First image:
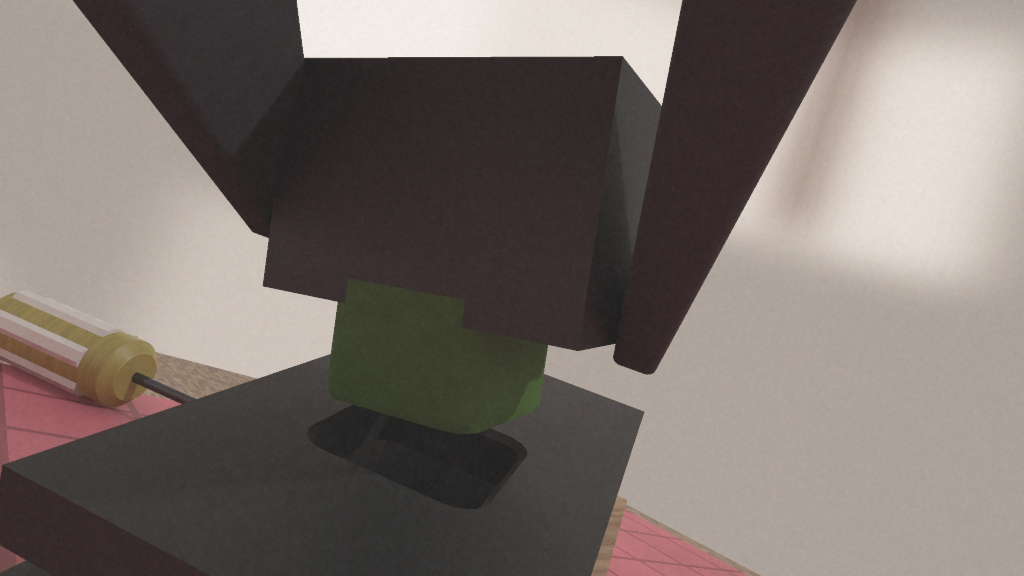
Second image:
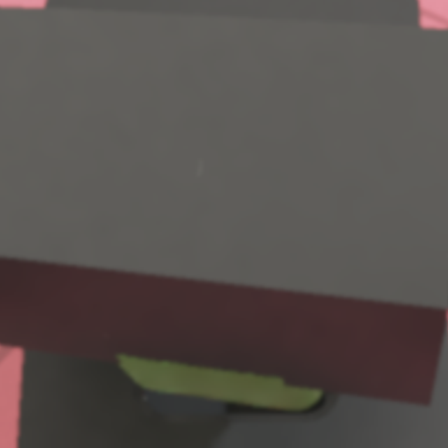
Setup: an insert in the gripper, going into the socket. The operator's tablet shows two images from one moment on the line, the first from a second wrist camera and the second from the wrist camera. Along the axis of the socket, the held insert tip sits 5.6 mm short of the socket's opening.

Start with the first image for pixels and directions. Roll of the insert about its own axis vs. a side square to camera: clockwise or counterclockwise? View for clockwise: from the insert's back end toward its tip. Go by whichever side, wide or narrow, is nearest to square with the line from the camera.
Clockwise
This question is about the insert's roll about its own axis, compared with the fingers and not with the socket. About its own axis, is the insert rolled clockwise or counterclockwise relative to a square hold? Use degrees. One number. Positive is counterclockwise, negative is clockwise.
-10
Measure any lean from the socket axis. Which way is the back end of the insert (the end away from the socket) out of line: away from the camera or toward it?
Away from the camera
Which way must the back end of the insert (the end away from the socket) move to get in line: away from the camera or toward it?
Toward it
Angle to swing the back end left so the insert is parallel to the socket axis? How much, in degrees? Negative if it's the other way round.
-8
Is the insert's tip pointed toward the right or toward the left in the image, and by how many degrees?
Toward the right, 8°
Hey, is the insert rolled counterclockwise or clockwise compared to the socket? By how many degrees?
Clockwise, 10°
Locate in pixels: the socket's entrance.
[425, 441]
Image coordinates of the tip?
[436, 402]
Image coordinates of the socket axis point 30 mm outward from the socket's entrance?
[488, 221]
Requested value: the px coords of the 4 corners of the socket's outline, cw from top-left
[303, 436], [391, 390], [526, 445], [472, 511]
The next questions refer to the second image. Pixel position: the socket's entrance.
[235, 317]
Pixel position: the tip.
[237, 305]
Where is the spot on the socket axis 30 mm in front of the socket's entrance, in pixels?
[246, 243]
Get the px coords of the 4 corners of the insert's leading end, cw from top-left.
[166, 213], [340, 230], [316, 410], [130, 383]
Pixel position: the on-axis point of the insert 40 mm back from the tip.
[164, 140]
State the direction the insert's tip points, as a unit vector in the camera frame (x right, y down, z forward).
[0.17, 0.43, 0.89]
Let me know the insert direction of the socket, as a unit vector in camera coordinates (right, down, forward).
[0.00, 0.35, 0.94]
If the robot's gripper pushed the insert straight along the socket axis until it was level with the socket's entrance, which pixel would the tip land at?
[235, 316]
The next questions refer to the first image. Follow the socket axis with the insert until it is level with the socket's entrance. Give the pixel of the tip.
[425, 441]
